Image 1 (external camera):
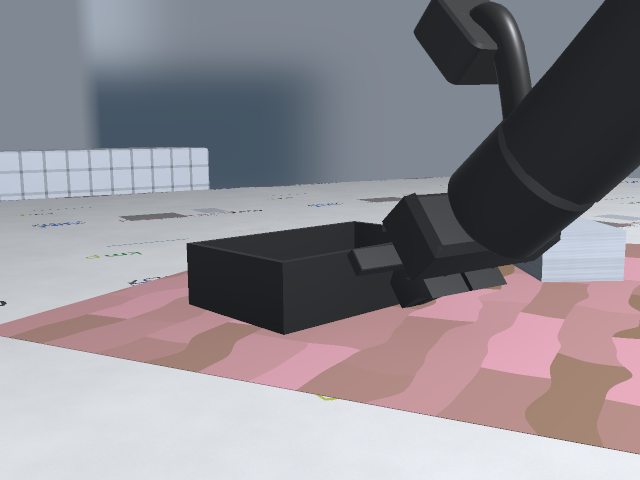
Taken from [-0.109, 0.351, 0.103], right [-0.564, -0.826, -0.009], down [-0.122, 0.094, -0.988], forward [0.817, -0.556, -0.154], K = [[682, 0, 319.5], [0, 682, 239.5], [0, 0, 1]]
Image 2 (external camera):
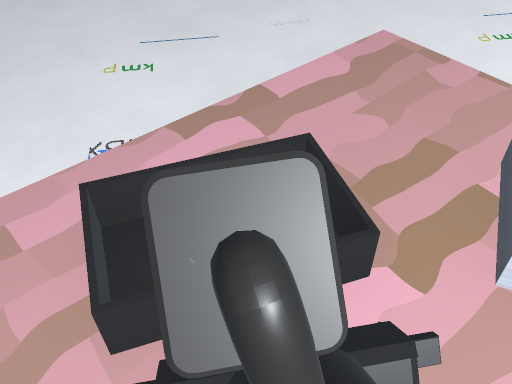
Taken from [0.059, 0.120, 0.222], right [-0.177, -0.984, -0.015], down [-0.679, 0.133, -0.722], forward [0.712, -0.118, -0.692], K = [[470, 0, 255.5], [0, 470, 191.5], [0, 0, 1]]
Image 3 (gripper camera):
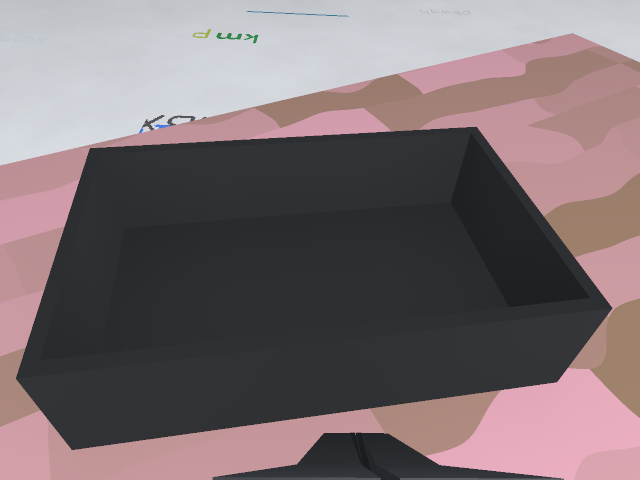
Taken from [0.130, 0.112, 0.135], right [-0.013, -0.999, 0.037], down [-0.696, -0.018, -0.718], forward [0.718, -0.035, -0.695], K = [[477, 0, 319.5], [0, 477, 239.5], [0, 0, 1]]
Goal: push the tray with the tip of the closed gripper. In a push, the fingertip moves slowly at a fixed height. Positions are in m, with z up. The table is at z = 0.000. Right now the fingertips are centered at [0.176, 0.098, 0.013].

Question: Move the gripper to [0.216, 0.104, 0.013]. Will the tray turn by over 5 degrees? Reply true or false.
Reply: false

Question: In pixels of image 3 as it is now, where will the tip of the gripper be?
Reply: [327, 332]

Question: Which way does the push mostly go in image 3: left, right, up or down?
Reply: up

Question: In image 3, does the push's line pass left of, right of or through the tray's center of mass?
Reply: Through it
